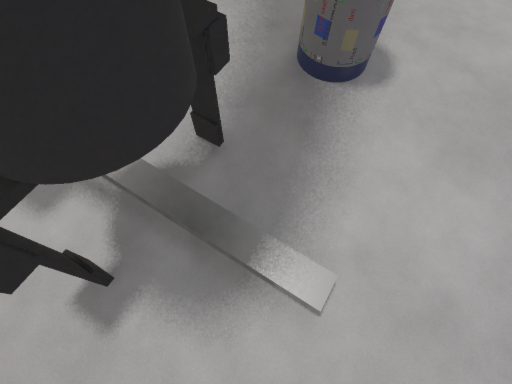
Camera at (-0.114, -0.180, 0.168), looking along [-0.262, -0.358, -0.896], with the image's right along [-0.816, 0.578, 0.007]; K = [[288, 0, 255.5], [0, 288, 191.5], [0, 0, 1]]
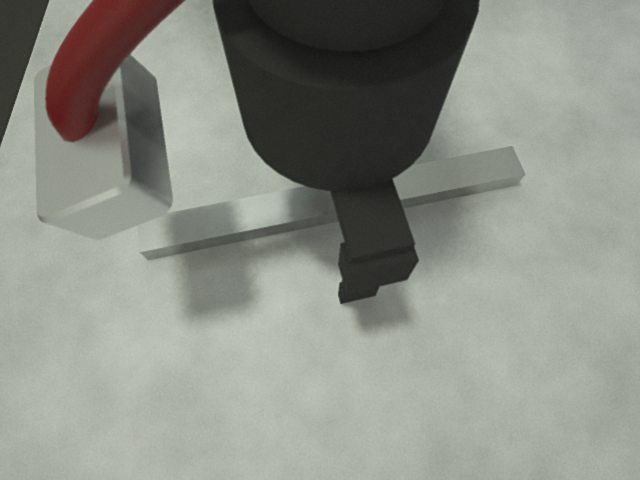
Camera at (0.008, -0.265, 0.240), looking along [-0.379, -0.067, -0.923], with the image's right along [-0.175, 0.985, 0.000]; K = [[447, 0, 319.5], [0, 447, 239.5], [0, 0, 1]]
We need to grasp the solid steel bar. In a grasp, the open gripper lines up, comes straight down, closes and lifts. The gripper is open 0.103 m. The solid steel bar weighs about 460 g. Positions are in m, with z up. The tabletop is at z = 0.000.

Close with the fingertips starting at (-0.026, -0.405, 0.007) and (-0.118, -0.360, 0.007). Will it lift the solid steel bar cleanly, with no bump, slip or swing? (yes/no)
no
